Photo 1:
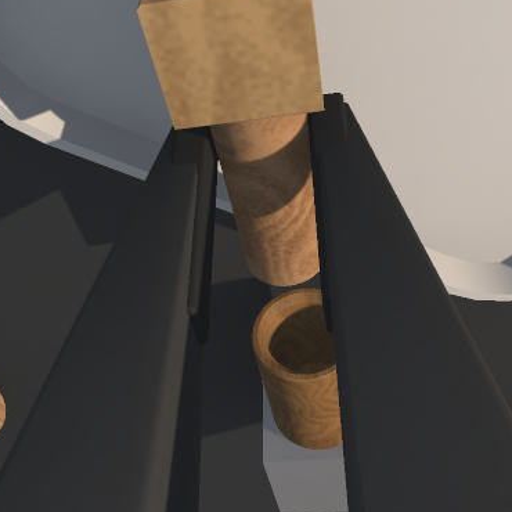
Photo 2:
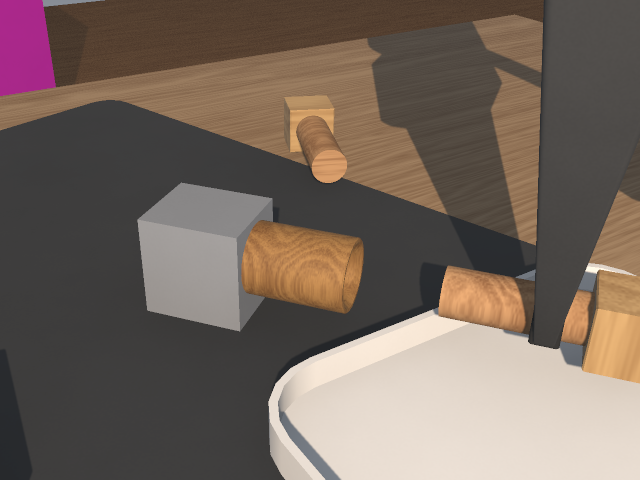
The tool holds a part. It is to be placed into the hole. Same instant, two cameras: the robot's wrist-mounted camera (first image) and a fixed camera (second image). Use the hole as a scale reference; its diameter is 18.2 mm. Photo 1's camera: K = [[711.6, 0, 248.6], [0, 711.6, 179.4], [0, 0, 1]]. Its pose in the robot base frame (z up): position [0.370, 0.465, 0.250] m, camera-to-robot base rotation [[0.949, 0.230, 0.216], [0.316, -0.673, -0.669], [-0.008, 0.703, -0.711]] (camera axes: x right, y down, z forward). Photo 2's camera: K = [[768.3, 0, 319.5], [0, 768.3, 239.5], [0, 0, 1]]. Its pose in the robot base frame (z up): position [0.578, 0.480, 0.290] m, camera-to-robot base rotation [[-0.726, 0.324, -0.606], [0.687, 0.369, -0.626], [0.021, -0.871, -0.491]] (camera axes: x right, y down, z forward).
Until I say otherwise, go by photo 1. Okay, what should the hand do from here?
It's lined up and straight, so slide it straight in.
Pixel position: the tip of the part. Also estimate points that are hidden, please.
[286, 253]
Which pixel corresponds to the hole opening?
[304, 331]
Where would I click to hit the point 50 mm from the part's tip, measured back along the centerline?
[242, 41]
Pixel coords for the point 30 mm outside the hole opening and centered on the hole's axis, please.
[288, 247]
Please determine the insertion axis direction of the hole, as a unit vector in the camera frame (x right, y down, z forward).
[0.16, 0.70, 0.69]
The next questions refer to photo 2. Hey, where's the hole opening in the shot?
[353, 275]
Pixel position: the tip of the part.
[443, 290]
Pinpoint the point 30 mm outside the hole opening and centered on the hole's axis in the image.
[446, 294]
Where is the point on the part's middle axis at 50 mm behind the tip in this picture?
[613, 323]
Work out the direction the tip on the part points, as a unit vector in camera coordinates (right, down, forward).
[-0.95, -0.18, 0.26]
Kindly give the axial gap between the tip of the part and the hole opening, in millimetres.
29 mm
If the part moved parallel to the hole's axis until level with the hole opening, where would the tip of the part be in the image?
[353, 273]
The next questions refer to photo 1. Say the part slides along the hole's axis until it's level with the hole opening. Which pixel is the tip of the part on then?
[303, 334]
